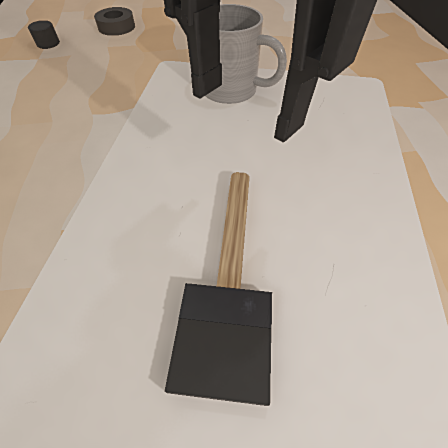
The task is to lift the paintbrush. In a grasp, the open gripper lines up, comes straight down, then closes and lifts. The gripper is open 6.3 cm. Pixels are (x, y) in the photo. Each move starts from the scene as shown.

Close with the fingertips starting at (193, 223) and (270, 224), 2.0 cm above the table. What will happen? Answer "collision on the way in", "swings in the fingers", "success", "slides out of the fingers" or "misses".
misses

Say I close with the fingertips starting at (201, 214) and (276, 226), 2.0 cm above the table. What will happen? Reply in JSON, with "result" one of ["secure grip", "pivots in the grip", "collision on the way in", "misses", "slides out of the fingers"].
{"result": "misses"}

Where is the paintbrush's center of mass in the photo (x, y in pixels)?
(228, 293)
